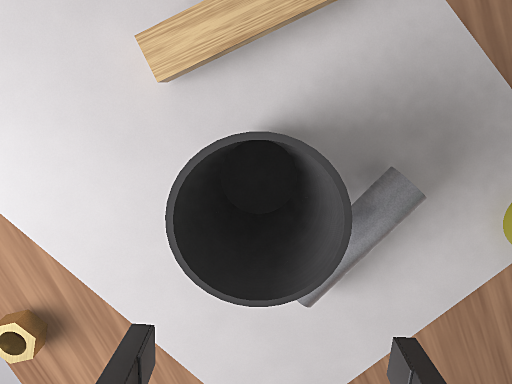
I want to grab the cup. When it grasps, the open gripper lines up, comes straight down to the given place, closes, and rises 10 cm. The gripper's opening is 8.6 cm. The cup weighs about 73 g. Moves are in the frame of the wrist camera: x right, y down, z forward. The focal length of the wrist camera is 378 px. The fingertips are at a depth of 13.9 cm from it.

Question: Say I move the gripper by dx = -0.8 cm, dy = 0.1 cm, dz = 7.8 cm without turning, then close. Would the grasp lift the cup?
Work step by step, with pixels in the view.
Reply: Open fingertips: [178, 290] and [327, 297]
Their height above the table: 6.0 cm
Way in: clear.
Between the pads: nothing. They close 0.5 cm to the side of it.
Answer: No.
